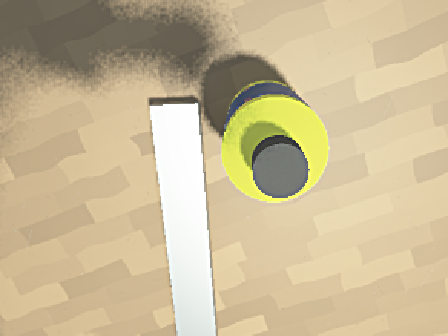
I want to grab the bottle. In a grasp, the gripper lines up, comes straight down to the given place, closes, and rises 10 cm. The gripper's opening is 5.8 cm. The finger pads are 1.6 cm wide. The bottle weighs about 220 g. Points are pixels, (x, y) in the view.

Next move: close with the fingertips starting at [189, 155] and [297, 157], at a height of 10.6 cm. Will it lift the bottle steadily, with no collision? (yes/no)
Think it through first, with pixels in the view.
Way in: a finger hits the bottle at [304, 155].
Answer: no
